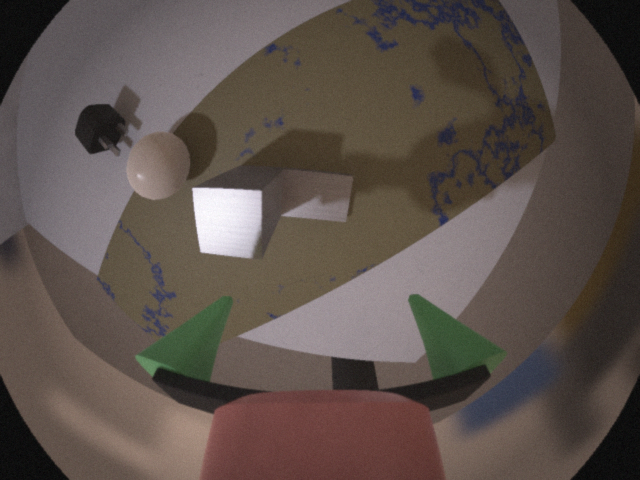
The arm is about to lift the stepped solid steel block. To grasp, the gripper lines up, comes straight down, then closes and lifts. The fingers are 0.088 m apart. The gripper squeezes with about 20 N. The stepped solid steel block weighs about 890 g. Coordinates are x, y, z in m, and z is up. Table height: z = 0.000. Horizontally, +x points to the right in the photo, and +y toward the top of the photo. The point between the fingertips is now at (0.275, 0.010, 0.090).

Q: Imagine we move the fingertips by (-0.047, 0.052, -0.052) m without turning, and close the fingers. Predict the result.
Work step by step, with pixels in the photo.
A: Open fingertips: (184, 180) and (315, 170)
Their height above the table: 0.039 m
Way in: clear.
The fingers overlap it by 0.034 m from their tips.
Width at the pads: 0.035 m
Once gripped, the pads press on it head-on.
Weight: about 890 g
Center of mass: (259, 200), 0.020 m horizontally from the middle of where it's gripped
The pads can hold that.
Answer: It's held firmly, and lifts cleanly.
